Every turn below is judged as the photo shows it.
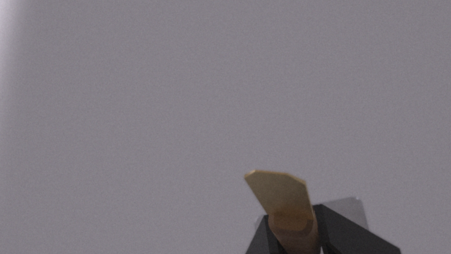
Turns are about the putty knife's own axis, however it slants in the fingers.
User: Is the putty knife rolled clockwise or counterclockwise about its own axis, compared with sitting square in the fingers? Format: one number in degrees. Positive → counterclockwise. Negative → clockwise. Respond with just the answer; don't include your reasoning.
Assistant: -18
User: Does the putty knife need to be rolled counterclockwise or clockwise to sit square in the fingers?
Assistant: Counterclockwise
